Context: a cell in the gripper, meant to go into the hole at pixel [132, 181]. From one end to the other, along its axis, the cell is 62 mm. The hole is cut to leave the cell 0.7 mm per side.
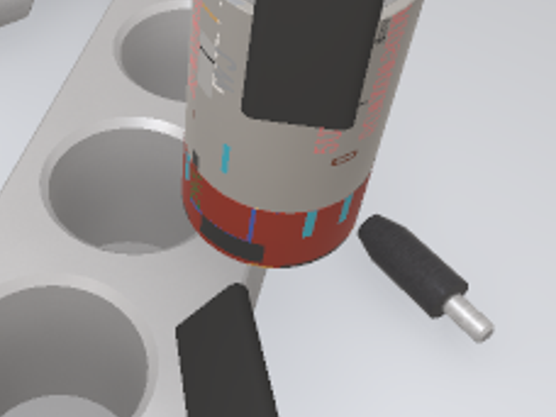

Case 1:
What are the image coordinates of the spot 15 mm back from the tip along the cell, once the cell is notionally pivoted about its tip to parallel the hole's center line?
[278, 137]

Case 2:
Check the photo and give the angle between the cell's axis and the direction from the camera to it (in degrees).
36

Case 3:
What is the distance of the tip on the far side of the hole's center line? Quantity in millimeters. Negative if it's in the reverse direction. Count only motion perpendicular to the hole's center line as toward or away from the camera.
-7

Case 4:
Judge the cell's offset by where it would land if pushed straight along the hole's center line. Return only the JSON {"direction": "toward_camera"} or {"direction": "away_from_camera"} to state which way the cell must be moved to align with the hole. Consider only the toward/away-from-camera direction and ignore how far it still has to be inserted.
{"direction": "away_from_camera"}

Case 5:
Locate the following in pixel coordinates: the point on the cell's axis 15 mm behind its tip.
[277, 145]

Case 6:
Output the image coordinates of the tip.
[269, 193]

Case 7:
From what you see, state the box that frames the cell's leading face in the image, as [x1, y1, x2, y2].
[181, 126, 358, 269]

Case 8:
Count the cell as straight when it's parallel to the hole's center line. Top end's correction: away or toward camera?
away

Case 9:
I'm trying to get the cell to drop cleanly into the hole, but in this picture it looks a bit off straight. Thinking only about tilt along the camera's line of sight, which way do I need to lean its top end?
Away from the camera

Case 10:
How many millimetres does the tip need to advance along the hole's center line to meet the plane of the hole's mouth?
8 mm

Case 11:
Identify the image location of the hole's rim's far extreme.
[141, 122]

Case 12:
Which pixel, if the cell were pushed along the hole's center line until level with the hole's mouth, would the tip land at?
[264, 221]
